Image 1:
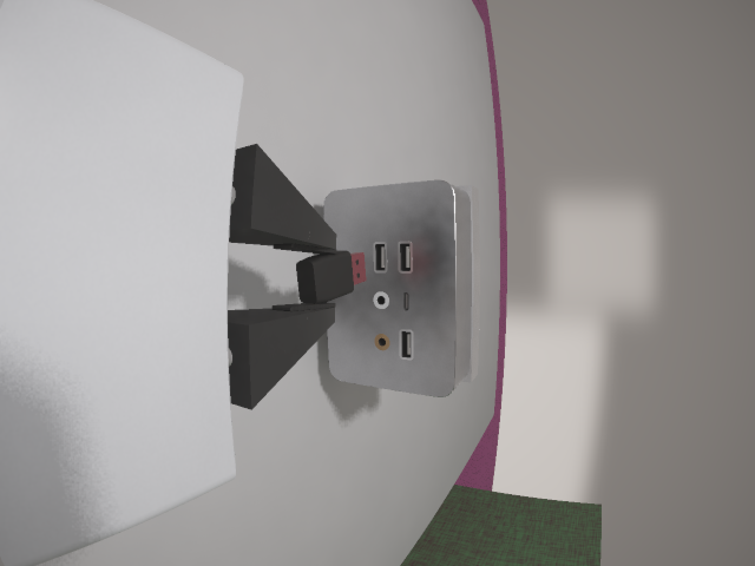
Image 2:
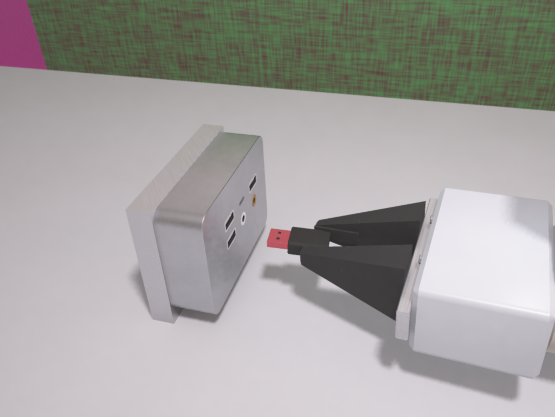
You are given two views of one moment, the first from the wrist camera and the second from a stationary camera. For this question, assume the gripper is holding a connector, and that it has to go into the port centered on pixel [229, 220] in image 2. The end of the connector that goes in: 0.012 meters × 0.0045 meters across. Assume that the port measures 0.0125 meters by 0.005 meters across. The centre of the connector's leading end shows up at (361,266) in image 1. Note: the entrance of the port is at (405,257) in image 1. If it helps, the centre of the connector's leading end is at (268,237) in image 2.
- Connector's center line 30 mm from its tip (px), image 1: (314,280)
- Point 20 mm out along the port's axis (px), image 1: (384,258)
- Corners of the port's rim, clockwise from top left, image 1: (400,243), (410,243), (410,271), (400,270)
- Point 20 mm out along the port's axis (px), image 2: (263,225)
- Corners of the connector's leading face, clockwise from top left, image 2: (270,228), (270,234), (266,247), (266,240)
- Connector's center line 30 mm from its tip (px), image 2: (321,243)
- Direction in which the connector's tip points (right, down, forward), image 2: [-0.98, -0.11, 0.14]
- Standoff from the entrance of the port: 22 mm
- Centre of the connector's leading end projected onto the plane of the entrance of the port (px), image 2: (233,231)
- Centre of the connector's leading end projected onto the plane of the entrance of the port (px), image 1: (385,263)
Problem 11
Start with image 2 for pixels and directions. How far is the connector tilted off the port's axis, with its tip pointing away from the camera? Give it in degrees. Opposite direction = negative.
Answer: -7
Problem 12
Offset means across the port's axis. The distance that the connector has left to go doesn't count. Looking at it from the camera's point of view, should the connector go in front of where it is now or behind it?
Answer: front
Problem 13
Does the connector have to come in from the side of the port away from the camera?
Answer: Yes
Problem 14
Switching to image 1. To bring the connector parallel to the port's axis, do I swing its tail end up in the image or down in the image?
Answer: Up
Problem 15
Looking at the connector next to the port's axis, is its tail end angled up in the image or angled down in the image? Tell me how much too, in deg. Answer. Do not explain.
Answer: Down, 6°
